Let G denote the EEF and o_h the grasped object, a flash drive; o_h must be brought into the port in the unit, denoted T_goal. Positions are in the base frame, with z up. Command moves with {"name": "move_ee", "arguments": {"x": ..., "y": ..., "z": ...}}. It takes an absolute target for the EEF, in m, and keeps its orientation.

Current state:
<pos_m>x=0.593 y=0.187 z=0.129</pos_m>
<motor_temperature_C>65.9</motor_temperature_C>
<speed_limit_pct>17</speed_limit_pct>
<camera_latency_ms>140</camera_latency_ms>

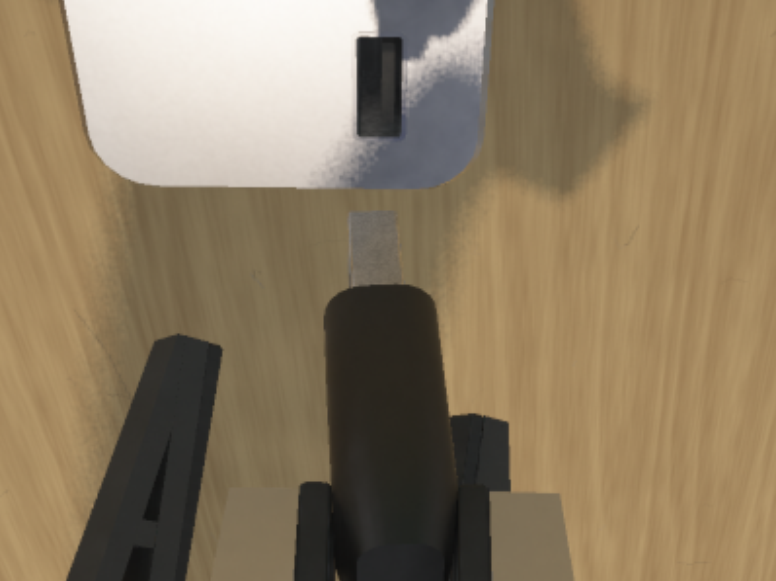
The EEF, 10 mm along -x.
{"name": "move_ee", "arguments": {"x": 0.583, "y": 0.187, "z": 0.129}}
